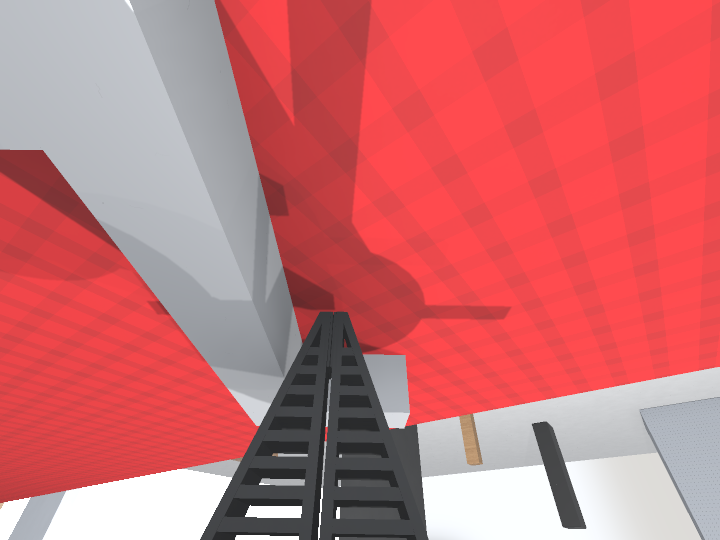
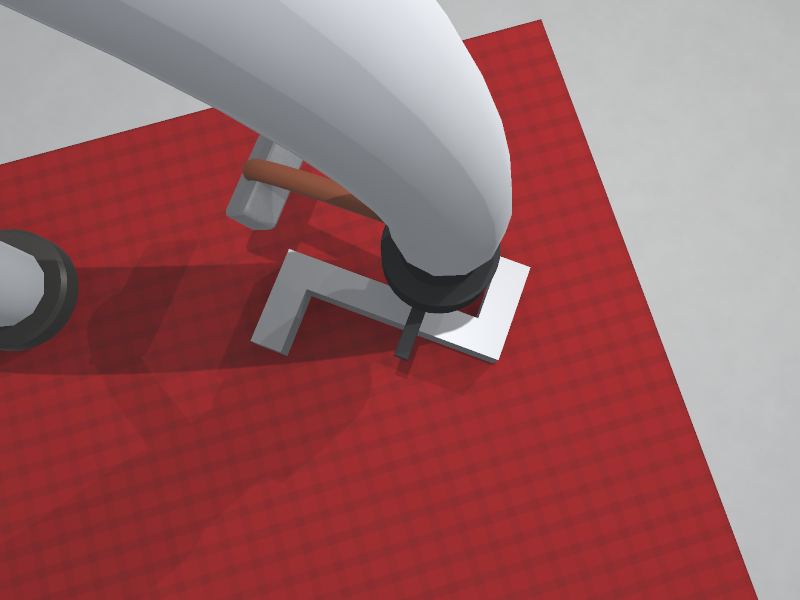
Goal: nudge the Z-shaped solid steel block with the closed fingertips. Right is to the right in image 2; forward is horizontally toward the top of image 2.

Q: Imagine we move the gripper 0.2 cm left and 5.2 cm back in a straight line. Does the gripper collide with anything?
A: Yes.
